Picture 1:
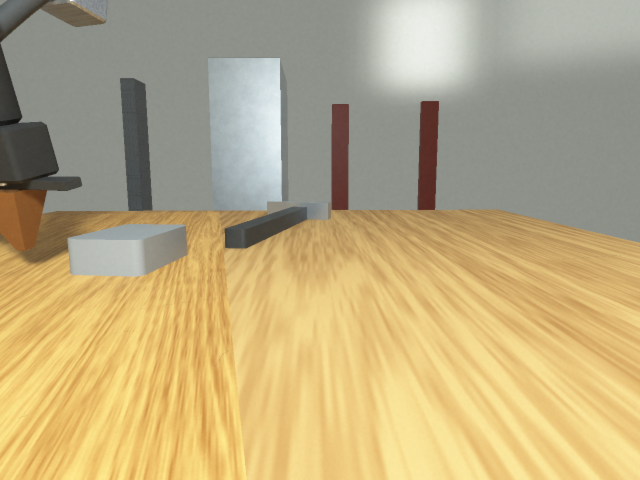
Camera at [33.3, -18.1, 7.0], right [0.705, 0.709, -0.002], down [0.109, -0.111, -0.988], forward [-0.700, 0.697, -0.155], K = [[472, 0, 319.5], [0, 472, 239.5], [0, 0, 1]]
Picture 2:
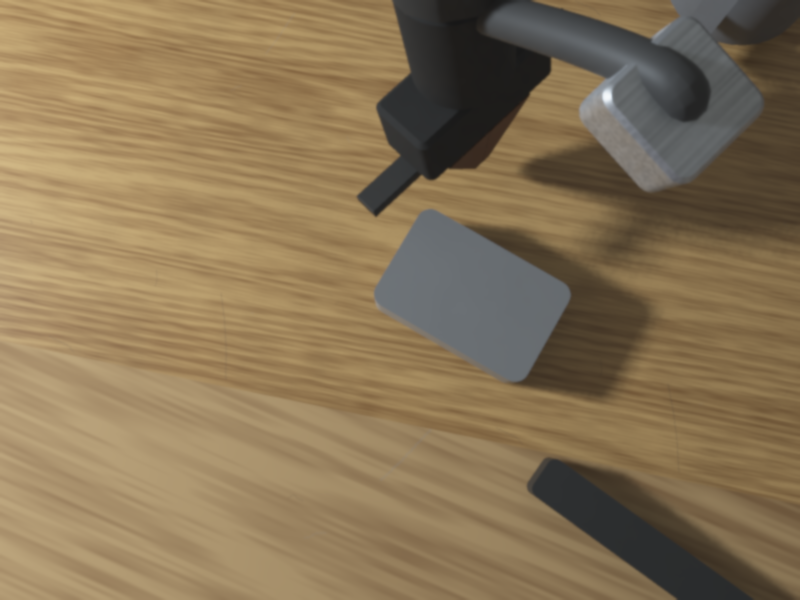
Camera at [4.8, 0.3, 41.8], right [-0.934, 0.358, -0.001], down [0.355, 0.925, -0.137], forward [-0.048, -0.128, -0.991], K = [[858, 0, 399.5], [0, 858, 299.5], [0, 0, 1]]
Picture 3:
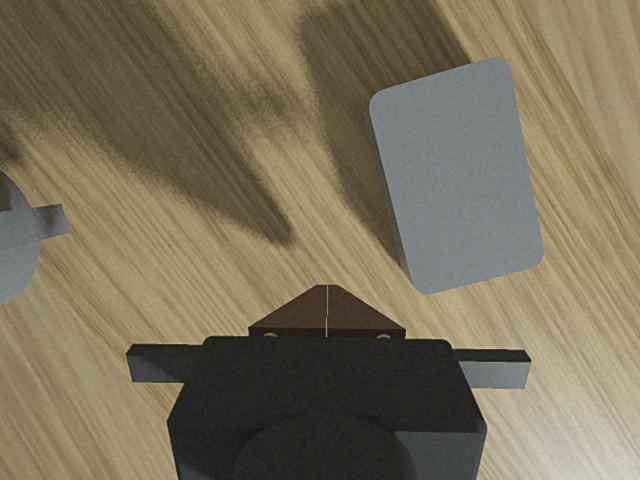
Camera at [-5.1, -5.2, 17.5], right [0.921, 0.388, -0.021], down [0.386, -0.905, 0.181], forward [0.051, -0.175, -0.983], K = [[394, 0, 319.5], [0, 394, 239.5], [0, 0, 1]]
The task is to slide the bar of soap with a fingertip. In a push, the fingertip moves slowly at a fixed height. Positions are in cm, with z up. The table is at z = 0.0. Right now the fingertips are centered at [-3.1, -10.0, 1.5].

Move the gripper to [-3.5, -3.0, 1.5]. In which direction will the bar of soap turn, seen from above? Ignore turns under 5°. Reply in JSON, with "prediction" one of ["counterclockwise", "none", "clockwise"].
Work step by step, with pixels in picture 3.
The push goes from [327, 291] to [387, 129].
In picture 3, it goes mostly up.
The center of mass is at [449, 181].
The push's line passes left of the center of mass.
Pushing up, left of the center of mass, turns it clockwise.
Answer: {"prediction": "clockwise"}

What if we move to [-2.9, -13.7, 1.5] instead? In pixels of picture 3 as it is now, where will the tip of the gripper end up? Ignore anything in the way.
[298, 367]

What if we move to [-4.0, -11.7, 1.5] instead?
[292, 316]

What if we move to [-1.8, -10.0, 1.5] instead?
[355, 303]
